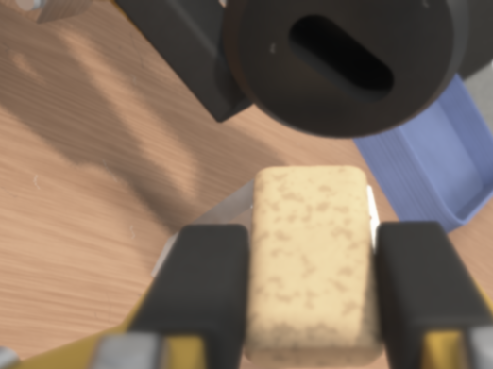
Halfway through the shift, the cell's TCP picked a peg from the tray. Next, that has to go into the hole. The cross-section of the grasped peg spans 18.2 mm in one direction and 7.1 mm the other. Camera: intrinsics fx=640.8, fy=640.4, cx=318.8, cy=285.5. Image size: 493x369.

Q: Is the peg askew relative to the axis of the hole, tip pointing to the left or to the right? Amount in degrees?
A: Left, 1°
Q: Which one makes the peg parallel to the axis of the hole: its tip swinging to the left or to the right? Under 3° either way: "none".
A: none
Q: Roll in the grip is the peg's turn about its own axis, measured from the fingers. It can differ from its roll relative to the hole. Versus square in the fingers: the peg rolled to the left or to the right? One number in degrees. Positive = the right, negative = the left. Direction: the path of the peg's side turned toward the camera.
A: 0
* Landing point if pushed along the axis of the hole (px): (310, 141)
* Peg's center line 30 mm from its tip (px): (313, 336)
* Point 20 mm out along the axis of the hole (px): (345, 149)
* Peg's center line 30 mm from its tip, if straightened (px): (308, 335)
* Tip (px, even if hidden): (310, 179)
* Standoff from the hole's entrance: 9.3 mm
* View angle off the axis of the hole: 33°
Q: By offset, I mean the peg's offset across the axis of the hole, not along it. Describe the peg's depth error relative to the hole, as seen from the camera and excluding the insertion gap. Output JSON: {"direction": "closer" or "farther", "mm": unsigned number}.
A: {"direction": "farther", "mm": 15.3}
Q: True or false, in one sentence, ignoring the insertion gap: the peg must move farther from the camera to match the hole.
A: False, it must not move farther from the camera.
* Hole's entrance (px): (342, 61)
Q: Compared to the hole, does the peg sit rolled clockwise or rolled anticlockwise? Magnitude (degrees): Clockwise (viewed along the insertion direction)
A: Anticlockwise, 41°
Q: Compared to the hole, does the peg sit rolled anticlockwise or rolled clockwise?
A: Anticlockwise
